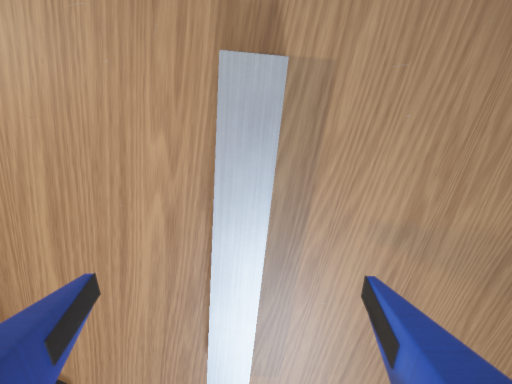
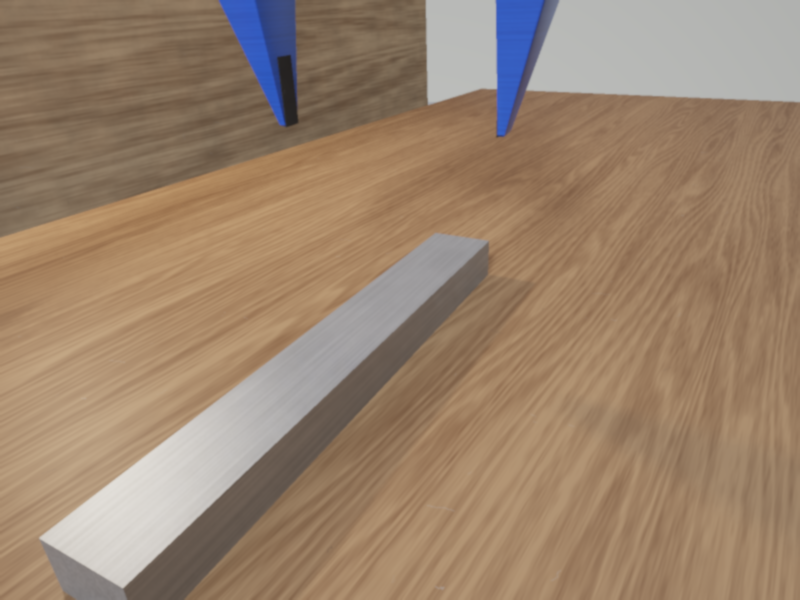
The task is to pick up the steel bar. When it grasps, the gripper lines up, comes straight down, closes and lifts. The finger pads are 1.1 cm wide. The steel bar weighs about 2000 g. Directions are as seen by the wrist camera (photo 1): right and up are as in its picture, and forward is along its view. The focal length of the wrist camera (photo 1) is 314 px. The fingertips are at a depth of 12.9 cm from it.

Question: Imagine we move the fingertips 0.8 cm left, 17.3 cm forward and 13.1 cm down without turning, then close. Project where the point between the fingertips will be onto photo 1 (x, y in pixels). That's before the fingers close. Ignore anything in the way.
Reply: (237, 368)

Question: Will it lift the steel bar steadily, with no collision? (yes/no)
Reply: no
